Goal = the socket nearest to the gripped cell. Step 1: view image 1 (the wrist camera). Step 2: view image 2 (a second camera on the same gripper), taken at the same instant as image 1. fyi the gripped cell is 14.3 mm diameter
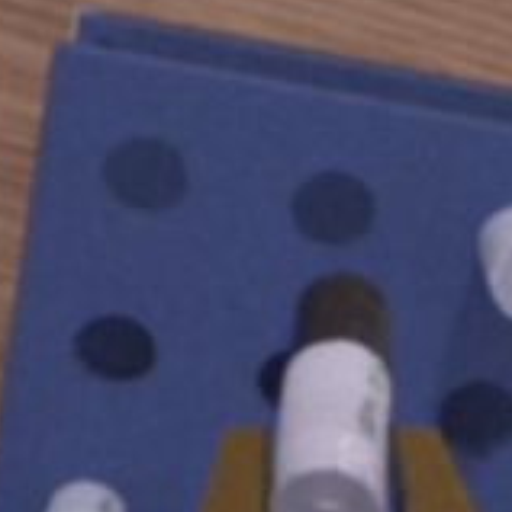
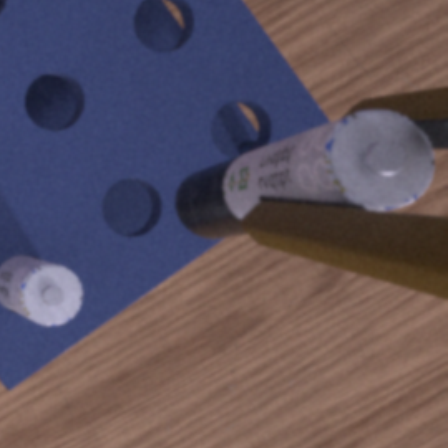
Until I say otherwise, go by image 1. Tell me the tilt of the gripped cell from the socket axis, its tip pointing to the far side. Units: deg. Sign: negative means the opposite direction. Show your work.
Tip at (342, 313)
30 mm back along its center line: (333, 424)
If it were straight, that would be at (347, 390)
The difference has a component of 34.5 px to the far side
At about 7.07 px/mm, that's 34.5 / 7.07 = 4.9 mm
Its rear end leans asin(4.9 / 30) = 9° that way, so its tip points to the near side
So: -9
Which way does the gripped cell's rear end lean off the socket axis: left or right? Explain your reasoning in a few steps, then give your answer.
Tip at (342, 313)
30 mm back along its center line: (333, 424)
If it were straight, that would be at (347, 390)
The difference has a component of 15.3 px left
At about 7.66 px/mm, that's 15.3 / 7.66 = 2.0 mm
Its rear end leans asin(2.0 / 30) = 4° that way, so its tip points right
So: Left
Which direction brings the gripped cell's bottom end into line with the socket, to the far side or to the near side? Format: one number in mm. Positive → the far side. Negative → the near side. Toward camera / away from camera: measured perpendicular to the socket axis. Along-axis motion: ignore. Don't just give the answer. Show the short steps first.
Image 1: tip at (342, 313), socket at (333, 212)
Image 2: tip at (211, 204), socket at (132, 207)
Let g be the gap along the axis, d the offset away from image 1's camera, and s the offset to the right in image 1
s ≈ 0.6 mm
In image 1 it looks 15.1 mm out along the axis: 0.27 g + 0.96 d = 15.1
In image 2 it looks 14.2 mm out along the axis: 0.42 g - 0.74 d - 0.53 s = 14.2
Solving: g = 41.6 mm, d = 4.0 mm
So: -4.0
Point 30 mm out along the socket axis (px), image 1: (335, 264)
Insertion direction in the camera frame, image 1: [0.02, -0.27, 0.96]
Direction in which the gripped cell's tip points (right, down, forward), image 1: [0.07, -0.42, 0.90]
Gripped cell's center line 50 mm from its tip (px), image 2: (381, 158)
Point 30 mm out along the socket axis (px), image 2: (196, 211)
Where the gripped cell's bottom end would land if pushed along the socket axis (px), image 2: (118, 199)
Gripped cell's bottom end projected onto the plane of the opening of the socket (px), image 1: (337, 233)
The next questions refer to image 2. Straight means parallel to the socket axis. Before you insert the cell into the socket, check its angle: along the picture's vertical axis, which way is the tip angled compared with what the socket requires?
Down
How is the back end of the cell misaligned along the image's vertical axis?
Tilted up
